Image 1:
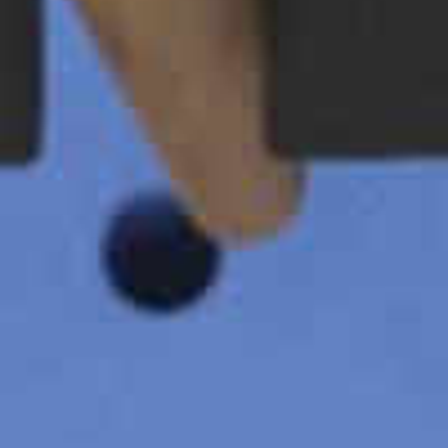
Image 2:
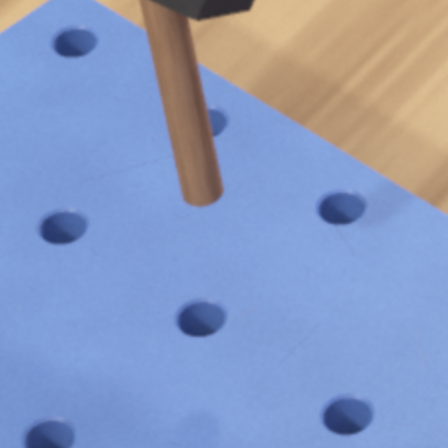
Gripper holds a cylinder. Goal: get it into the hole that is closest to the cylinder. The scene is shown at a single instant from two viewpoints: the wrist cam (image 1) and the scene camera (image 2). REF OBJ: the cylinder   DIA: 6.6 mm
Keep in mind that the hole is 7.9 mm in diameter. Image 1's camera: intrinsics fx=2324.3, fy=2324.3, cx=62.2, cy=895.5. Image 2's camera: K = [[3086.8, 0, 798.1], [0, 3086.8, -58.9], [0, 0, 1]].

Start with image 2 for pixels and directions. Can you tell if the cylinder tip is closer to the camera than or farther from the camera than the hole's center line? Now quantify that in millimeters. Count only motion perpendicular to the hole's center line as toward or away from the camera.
Closer, 3.1 mm

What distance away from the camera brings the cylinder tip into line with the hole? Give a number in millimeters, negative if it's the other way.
+3.1

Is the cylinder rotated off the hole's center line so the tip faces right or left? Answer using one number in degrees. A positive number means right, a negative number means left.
+4

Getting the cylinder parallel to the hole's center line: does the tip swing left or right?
Left

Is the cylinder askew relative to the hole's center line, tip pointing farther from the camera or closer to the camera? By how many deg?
Closer, 4 deg

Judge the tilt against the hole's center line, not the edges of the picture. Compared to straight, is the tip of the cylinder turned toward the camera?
Yes
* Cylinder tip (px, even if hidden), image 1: (244, 182)
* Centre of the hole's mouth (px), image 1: (162, 251)
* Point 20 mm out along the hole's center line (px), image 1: (163, 208)
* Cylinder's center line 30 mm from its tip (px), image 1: (200, 63)
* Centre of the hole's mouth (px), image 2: (201, 317)
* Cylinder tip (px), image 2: (203, 195)
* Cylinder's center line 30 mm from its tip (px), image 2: (172, 49)
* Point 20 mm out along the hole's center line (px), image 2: (189, 233)
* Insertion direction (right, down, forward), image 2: [-0.04, 0.76, 0.65]
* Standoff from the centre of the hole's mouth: 30.9 mm
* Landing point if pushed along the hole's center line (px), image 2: (220, 328)
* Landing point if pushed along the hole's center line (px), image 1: (226, 254)

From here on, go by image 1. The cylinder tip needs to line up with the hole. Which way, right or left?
Left
